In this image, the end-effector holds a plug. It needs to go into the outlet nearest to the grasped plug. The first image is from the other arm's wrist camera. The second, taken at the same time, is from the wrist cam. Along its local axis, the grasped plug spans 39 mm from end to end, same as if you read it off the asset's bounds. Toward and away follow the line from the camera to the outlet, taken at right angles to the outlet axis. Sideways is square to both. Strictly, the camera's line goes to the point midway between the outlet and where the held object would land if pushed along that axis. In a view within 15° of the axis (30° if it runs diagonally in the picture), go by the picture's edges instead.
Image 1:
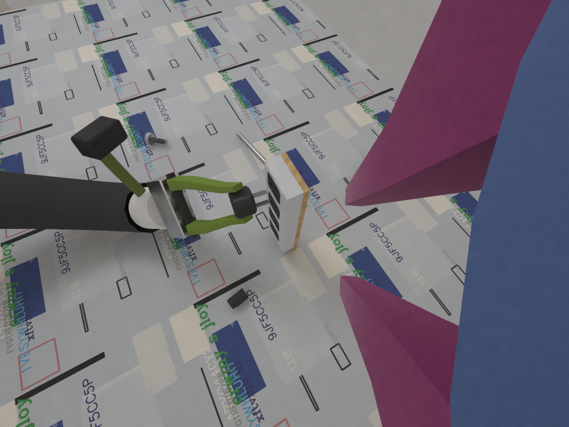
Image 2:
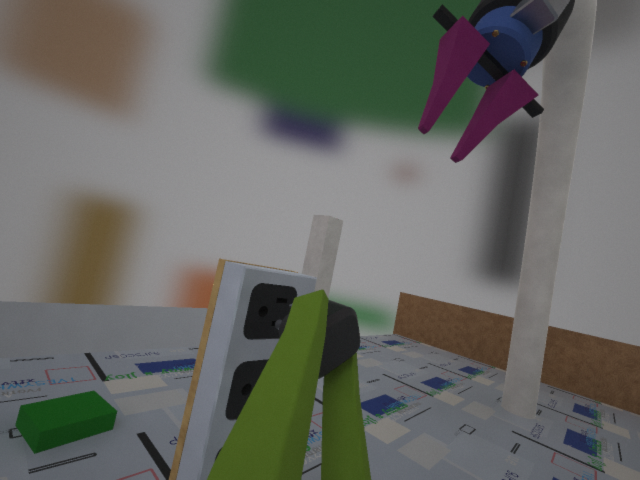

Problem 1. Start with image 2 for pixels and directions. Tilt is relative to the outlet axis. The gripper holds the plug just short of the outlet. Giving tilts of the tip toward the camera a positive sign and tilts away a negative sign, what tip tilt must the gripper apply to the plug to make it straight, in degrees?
+5.6°

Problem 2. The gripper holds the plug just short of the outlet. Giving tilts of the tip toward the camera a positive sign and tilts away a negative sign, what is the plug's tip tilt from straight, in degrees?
-5.6°

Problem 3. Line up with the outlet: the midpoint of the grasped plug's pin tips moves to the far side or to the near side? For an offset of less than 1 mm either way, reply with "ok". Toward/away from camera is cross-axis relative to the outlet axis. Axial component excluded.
near side

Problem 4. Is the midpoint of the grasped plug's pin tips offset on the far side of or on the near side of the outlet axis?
far side

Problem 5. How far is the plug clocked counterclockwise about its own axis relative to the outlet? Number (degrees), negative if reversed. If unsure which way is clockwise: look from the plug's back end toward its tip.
+28.0

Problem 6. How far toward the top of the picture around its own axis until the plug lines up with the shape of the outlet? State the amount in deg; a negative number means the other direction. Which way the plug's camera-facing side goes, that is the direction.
+28.0

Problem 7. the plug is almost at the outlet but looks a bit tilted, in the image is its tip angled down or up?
its tip is angled up.

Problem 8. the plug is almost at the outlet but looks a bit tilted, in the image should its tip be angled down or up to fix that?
its tip should be angled down.
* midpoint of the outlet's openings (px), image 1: (273,188)
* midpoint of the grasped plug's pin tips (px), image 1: (266,194)
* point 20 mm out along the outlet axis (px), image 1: (256,195)
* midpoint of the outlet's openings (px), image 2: (272,311)
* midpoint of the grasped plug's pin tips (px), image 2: (287,318)
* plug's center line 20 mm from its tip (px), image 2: (311,330)
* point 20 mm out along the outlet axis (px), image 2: (296,321)
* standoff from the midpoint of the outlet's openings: 1.03 cm
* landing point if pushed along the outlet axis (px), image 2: (275,313)
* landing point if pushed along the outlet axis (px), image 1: (274,190)

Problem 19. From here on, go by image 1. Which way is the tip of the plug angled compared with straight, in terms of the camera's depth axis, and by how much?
Toward the camera, 3.7°
